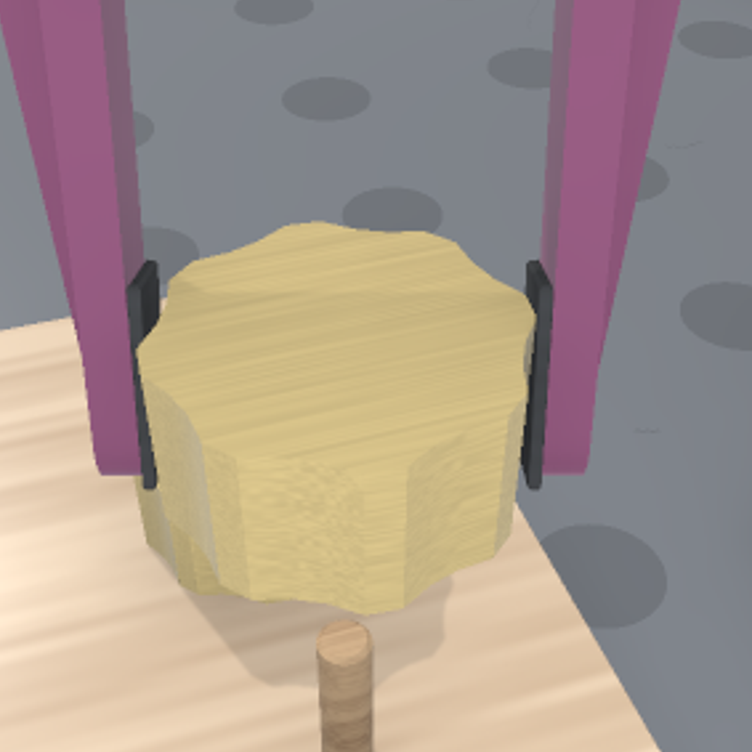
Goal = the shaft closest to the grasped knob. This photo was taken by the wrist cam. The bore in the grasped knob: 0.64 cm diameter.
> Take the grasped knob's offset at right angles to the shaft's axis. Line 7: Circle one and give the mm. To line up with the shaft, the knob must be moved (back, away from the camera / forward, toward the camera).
Back, away from the camera, 3 mm
